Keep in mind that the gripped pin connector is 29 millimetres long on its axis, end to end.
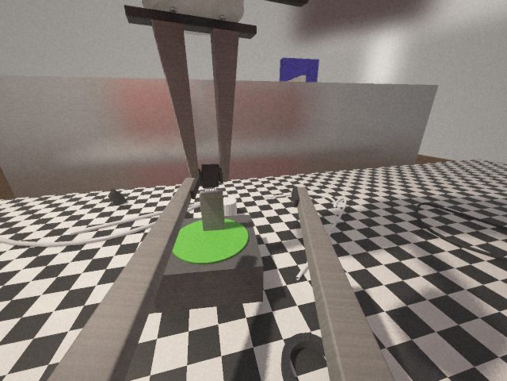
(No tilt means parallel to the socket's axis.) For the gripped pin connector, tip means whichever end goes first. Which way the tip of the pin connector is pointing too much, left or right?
It points too much to the left.
